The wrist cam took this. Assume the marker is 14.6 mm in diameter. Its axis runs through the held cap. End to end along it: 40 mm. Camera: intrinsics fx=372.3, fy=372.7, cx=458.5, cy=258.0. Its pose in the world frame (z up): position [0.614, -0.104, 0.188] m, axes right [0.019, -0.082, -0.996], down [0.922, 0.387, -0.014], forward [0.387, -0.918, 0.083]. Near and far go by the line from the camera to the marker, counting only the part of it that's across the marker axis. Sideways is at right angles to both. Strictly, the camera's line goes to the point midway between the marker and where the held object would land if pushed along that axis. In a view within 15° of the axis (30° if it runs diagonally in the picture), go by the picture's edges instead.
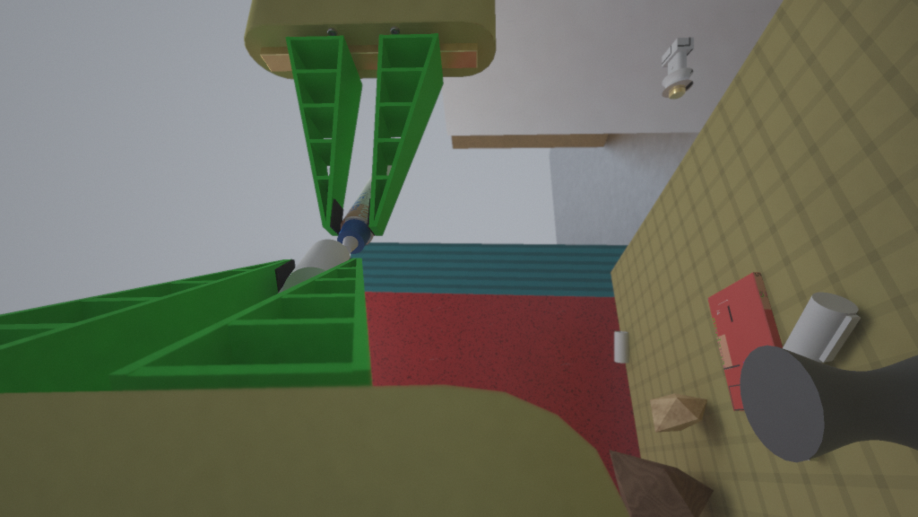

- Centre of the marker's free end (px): [346, 249]
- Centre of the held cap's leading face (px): [329, 259]
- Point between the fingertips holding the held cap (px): [324, 274]
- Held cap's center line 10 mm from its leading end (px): [325, 265]
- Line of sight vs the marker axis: 36°
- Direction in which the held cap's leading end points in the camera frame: [-0.18, -0.28, 0.94]
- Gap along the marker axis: 10.8 mm
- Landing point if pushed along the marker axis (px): [336, 246]
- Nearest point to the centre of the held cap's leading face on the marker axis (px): [339, 262]
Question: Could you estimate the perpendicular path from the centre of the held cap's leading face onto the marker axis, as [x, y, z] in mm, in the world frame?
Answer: [1.9, -0.5, -4.3]
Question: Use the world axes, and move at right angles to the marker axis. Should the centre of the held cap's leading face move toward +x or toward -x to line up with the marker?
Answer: +x
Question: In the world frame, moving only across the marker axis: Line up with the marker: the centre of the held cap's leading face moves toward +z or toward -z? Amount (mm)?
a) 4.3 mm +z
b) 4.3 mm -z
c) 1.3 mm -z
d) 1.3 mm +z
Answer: b
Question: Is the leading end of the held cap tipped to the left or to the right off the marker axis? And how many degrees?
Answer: Left, 2°
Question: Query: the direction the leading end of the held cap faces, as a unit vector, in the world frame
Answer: [0.10, -0.96, 0.26]
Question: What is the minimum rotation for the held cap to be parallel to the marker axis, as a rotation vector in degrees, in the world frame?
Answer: [13, -3, -16]
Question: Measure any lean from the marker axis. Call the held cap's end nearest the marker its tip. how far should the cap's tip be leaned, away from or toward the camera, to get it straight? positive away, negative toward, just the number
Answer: -20°
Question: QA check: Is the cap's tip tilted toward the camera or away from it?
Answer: The tip is tilted 20° away from the camera.
